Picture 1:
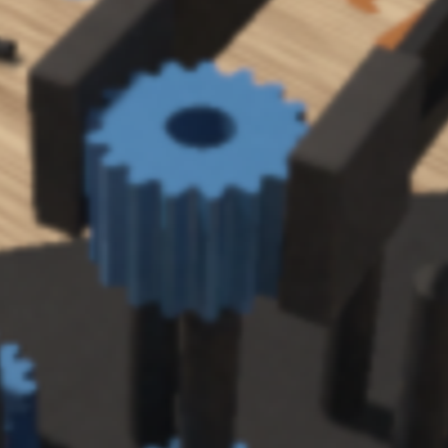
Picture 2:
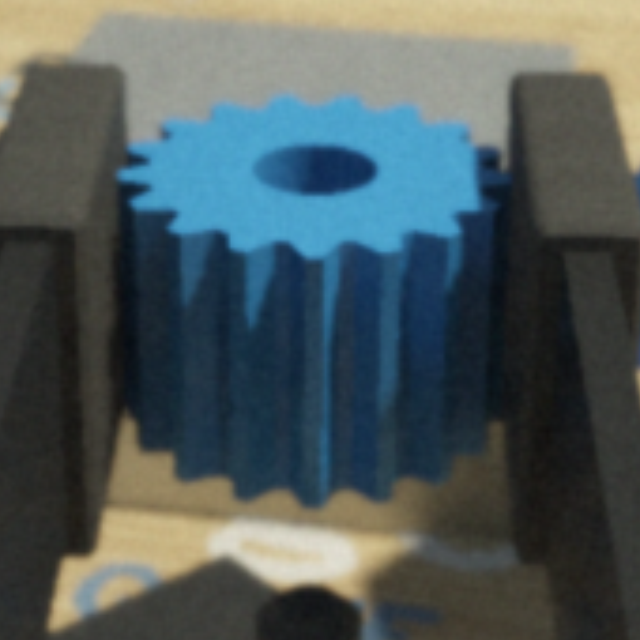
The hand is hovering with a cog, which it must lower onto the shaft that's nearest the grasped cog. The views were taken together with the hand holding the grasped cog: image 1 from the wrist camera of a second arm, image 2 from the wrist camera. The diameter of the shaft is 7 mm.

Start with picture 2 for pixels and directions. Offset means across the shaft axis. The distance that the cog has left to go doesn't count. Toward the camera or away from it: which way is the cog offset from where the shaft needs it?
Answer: Away
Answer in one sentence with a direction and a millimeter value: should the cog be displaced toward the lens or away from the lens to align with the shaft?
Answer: It should be displaced 4.1 mm toward the lens.
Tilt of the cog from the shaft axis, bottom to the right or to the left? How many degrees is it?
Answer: 0.1 degrees left
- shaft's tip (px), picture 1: [212, 305]
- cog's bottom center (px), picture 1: [197, 247]
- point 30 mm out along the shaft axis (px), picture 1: [219, 92]
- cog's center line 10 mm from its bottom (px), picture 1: [199, 175]
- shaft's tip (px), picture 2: [309, 601]
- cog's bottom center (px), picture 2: [313, 407]
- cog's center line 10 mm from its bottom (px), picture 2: [314, 265]
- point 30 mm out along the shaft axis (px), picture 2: [312, 169]
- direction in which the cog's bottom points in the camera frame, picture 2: [-0.02, 0.90, 0.43]
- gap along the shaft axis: 11.8 mm
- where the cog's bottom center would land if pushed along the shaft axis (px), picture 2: [312, 564]
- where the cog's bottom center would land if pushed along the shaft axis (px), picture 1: [195, 326]
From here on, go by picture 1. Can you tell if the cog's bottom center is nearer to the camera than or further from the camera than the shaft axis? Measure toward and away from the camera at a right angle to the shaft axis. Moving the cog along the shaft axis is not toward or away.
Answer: nearer
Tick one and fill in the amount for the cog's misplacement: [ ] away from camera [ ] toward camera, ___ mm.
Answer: Toward camera, 3.7 mm
